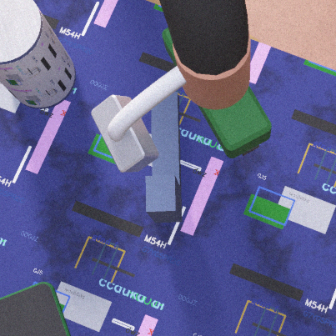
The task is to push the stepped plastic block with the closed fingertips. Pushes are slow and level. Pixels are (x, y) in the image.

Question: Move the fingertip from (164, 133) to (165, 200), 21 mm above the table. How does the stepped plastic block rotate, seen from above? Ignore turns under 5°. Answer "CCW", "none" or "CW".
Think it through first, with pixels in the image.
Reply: In the image, it goes mostly down.
The center of mass is at (165, 172).
The push's line passes through the center of mass.
Pushing down, through the center of mass, slides it with almost no turn.
Answer: none
